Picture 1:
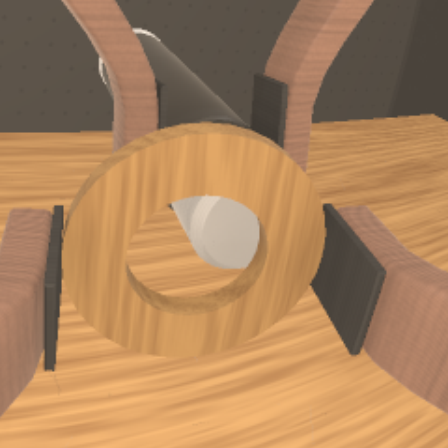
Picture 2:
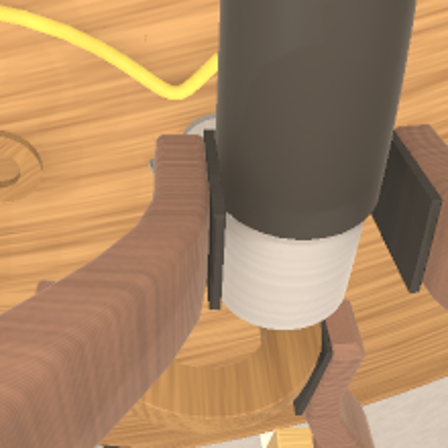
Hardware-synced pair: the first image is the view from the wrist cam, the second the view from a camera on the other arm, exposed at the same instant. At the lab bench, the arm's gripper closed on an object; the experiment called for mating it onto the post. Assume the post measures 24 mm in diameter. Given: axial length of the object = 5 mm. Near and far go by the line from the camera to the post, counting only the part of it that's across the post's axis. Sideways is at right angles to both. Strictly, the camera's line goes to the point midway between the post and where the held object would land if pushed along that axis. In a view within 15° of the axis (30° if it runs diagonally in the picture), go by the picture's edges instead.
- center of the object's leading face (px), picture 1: [192, 242]
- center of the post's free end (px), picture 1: [251, 225]
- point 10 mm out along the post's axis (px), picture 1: [270, 252]
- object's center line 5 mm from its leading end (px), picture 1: [197, 257]
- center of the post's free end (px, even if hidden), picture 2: [280, 286]
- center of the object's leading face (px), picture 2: [202, 316]
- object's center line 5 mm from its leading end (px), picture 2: [198, 332]
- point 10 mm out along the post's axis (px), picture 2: [274, 318]
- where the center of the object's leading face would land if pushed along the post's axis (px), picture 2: [203, 295]
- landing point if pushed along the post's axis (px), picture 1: [183, 224]

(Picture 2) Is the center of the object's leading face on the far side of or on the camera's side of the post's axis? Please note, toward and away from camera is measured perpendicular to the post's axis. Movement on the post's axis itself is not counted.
camera's side

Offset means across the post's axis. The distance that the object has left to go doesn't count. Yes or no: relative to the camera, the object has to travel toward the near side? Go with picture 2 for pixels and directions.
No

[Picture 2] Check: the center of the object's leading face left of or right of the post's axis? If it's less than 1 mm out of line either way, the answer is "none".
left

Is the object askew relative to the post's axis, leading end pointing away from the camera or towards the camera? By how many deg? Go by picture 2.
away, 3 degrees

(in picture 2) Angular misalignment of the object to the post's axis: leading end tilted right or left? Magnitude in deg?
right, 6 degrees

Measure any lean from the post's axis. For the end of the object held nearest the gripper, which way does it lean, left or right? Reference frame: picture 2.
left
